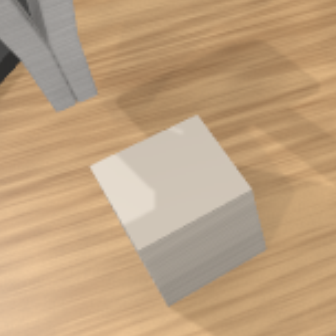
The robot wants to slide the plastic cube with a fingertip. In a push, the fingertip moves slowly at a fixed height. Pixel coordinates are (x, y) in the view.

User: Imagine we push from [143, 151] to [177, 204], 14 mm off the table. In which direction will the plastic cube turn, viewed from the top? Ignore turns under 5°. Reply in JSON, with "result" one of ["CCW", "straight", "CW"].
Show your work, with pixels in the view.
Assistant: In the view, it goes mostly down.
The center of mass is at [182, 210]. Projected to the push's height, it's at [186, 219].
The push's line passes through the center of mass.
Pushing down, through the center of mass, slides it with almost no turn.
Answer: {"result": "straight"}
